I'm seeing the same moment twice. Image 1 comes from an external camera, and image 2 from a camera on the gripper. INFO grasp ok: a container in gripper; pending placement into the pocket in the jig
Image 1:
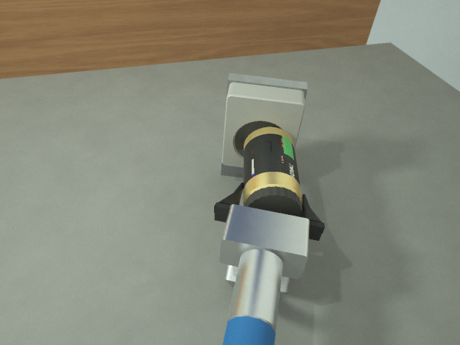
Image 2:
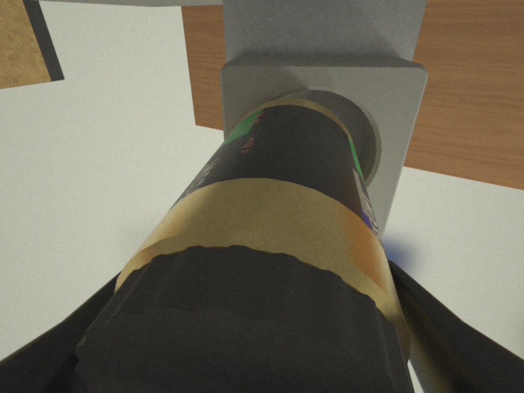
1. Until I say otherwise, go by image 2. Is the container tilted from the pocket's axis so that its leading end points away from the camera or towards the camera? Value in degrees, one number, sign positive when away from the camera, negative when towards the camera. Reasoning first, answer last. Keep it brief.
If it were straight, the container would be seen about 24° from end-on
It's seen about 24° from end-on
Its rear end leans 24 - 24 = 0°
Answer: 0

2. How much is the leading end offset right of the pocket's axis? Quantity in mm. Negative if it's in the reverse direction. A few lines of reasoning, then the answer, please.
Leading end at (289, 160), pocket at (308, 159)
Gap along the axis ≈ 2.7 mm
Pushed straight in, it lands at (289, 158)
Its miss has a component of 19.2 px left
Scale that way ≈ 1.93 px/mm
Offset = 19.2 / 1.93 = 9.9 mm
Answer: -9.9

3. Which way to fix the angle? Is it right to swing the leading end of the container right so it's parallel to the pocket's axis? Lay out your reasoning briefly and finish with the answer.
Leading end at (289, 160)
50 mm back along its center line: (278, 216)
If it were straight, that would be at (289, 217)
The difference has a component of 11.3 px left
At about 2.73 px/mm, that's 11.3 / 2.73 = 4.1 mm
Its rear end leans asin(4.1 / 50) = 5° that way, so its leading end points right
Answer: no
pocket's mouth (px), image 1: (260, 144)
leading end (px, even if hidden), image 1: (268, 146)
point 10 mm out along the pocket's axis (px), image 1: (260, 149)
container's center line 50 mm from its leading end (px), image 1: (270, 173)
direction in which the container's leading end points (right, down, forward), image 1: [0.03, -0.68, 0.73]
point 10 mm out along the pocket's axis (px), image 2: (310, 167)
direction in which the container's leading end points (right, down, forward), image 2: [0.17, -0.51, 0.84]
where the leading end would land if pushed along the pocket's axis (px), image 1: (268, 144)
